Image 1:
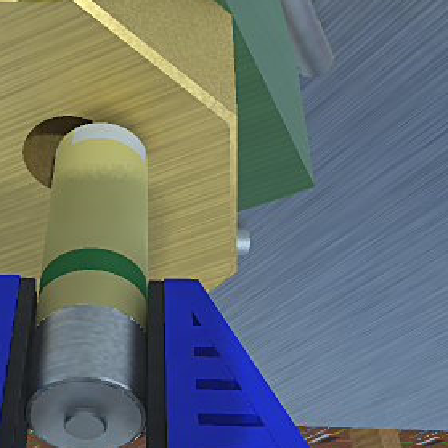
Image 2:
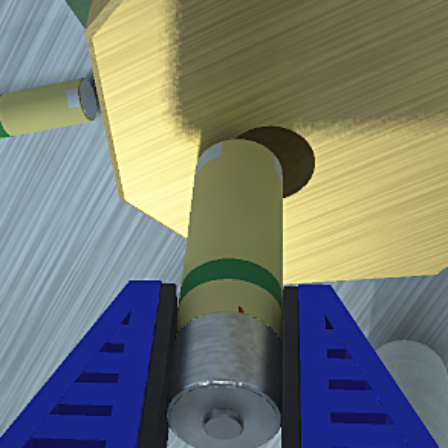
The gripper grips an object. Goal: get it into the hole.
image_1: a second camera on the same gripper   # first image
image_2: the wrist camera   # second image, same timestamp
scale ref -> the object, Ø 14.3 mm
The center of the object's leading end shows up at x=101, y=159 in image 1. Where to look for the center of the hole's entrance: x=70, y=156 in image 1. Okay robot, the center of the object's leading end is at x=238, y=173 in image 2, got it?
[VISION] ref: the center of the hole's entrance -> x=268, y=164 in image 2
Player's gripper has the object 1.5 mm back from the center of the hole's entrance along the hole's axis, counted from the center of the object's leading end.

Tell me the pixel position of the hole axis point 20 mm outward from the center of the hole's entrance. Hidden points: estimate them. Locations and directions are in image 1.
x=56, y=240

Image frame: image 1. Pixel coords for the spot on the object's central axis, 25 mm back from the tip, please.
x=94, y=269

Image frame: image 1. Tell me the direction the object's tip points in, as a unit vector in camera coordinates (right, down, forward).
[0.05, -0.62, 0.78]

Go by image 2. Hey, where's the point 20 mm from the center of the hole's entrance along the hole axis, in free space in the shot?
x=273, y=244

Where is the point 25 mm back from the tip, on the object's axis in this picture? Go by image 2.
x=232, y=278

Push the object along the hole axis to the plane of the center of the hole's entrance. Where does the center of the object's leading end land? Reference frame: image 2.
x=238, y=168

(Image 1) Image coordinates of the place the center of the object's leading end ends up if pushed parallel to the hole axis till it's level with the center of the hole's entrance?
x=102, y=153

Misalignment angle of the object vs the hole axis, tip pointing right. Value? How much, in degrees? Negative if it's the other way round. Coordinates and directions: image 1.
-2.4

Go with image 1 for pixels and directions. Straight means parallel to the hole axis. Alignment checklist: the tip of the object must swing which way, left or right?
right

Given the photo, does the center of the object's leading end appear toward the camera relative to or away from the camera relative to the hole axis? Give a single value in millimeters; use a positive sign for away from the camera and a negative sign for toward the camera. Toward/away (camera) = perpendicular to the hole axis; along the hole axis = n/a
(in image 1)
-1.4

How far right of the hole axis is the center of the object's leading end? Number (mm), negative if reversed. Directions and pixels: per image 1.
+4.8

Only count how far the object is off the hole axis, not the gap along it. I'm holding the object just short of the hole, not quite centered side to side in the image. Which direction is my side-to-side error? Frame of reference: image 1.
Rightward.

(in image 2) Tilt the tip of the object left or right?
Left

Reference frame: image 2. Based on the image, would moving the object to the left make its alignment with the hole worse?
Yes

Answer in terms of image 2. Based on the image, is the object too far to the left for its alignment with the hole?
Yes
